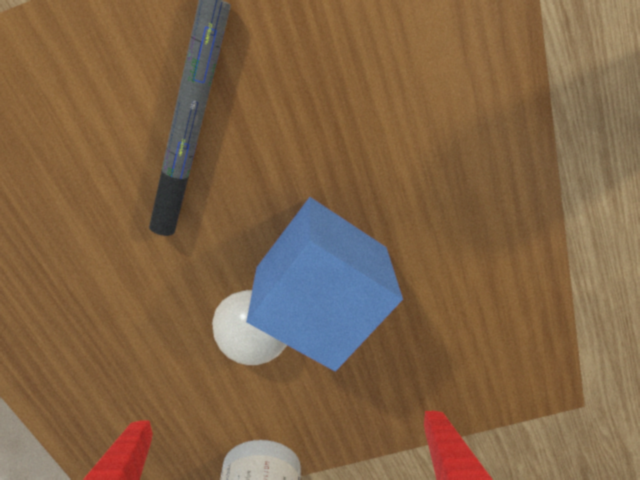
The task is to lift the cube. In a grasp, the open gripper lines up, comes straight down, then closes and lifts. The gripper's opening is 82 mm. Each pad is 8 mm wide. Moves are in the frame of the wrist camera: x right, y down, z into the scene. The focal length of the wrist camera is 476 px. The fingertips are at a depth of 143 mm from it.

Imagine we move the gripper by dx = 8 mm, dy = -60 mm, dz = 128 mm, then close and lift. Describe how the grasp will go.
It slips out as the fingers close.

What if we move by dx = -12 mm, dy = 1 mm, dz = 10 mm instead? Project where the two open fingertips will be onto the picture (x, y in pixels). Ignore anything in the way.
(124, 420) and (380, 411)

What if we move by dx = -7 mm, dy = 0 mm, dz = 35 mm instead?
(165, 390) and (384, 382)
